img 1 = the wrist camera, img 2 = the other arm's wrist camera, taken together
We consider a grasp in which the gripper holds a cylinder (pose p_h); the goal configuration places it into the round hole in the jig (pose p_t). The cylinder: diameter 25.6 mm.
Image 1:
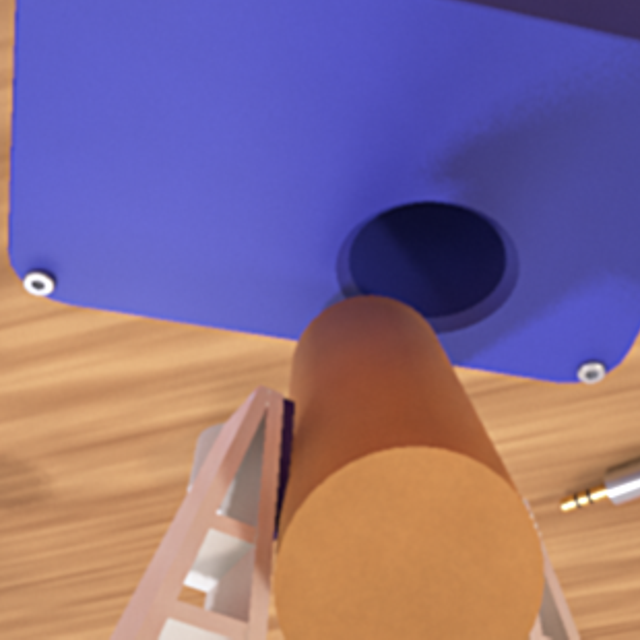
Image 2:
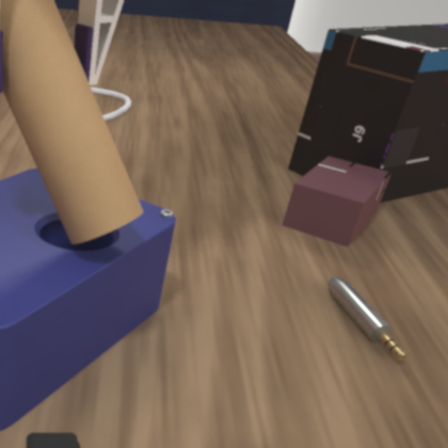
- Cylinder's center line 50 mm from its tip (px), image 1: [389, 477]
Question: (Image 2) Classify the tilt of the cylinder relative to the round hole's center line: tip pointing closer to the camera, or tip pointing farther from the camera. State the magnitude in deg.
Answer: Closer, 18 degrees
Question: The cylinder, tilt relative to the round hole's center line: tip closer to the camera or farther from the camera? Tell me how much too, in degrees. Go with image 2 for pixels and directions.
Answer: Closer, 18 degrees
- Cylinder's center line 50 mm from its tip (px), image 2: [43, 82]
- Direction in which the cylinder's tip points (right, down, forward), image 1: [-0.12, -0.04, 0.99]
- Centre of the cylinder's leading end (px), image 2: [106, 227]
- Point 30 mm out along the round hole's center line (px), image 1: [431, 415]
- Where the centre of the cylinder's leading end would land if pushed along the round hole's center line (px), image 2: [103, 251]
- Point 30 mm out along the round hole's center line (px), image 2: [85, 149]
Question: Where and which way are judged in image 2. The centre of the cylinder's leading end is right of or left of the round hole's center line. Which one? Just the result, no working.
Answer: Right
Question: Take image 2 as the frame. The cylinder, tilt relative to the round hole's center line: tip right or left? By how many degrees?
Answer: Right, 30 degrees
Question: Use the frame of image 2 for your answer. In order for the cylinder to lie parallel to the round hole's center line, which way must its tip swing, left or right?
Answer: Left
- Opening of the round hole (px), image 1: [427, 270]
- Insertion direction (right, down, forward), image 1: [-0.03, -0.60, 0.80]
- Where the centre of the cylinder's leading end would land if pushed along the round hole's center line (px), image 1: [369, 330]
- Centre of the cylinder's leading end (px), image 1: [368, 371]
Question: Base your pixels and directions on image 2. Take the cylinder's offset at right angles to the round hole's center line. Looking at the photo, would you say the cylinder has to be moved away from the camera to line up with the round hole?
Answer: Yes
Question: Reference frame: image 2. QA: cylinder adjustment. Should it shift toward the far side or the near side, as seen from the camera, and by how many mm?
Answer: Far side, 14.1 mm
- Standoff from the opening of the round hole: 9.4 mm
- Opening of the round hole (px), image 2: [77, 230]
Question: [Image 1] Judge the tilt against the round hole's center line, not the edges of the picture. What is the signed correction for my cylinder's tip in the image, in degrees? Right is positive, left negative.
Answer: 5°
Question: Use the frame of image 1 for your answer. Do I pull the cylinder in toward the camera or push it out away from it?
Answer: Pull it in toward the camera, 14.3 mm.
